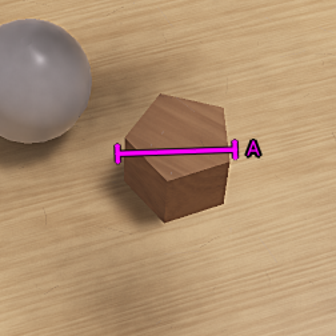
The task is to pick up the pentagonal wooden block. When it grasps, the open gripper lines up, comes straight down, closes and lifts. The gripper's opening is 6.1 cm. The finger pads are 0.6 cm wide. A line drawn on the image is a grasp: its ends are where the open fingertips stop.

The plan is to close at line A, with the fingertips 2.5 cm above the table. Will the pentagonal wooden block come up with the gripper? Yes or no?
Yes
